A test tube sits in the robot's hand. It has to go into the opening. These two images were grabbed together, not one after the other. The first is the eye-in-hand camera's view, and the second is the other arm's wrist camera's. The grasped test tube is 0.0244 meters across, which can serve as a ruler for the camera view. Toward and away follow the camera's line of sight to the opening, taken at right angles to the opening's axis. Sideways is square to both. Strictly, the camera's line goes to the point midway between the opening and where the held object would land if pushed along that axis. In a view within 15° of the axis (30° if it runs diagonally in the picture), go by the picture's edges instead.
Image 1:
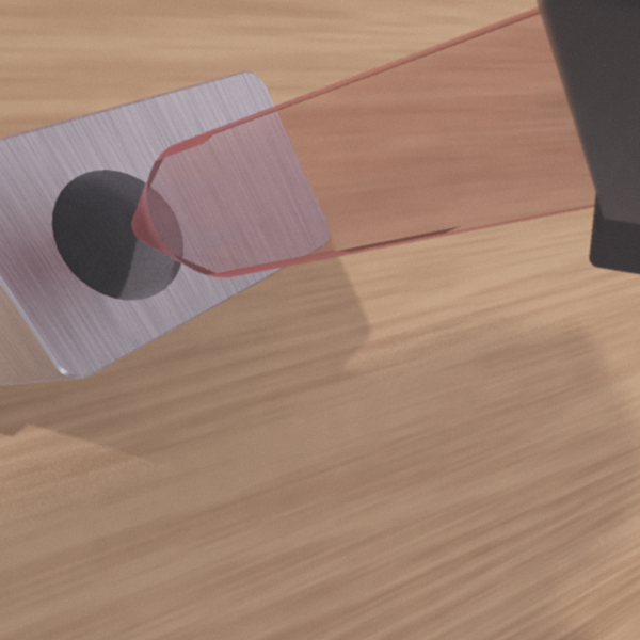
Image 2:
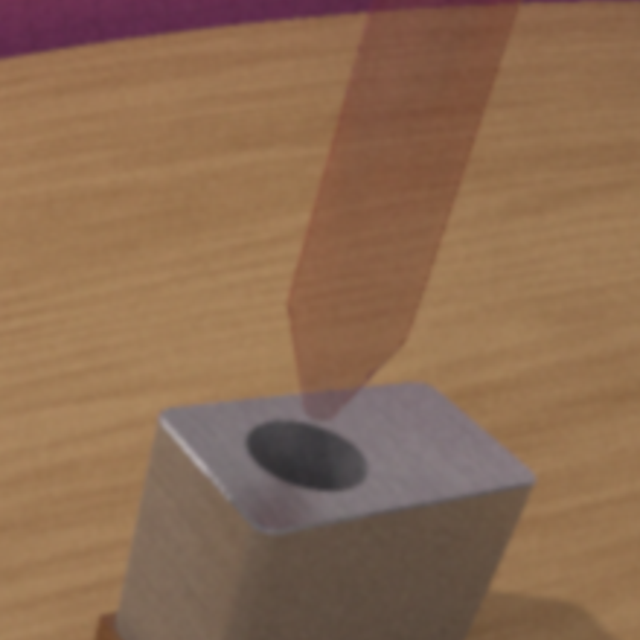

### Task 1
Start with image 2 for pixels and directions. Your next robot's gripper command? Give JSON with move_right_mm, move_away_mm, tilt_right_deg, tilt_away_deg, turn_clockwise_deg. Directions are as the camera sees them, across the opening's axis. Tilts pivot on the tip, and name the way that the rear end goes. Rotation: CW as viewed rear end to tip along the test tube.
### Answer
{"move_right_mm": 0.4, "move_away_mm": 0.2, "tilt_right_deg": 0, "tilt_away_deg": 0, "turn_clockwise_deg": 0}
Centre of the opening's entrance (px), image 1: (122,235)
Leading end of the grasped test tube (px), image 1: (147,228)
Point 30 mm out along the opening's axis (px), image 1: (208,211)
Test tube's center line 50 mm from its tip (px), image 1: (318,180)
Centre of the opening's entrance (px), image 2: (307,454)
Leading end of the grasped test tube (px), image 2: (318,413)
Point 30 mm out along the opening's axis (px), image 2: (346,326)
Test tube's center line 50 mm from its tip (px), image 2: (389,183)
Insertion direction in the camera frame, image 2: [-0.23, 0.79, 0.57]
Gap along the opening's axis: 10.1 mm
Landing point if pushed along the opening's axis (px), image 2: (305,454)
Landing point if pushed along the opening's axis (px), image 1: (120,235)
